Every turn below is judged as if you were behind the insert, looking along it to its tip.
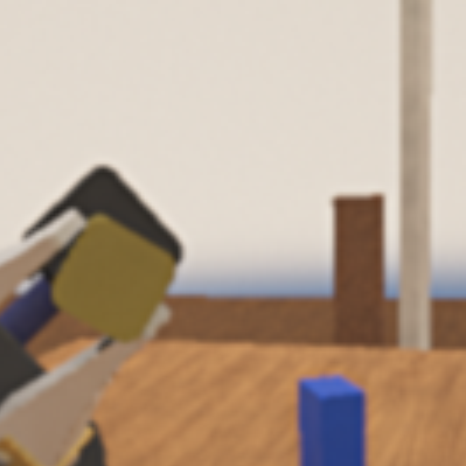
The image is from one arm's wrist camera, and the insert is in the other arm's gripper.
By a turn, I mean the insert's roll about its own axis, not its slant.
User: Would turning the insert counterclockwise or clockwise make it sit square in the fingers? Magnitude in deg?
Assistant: counterclockwise, 17 degrees
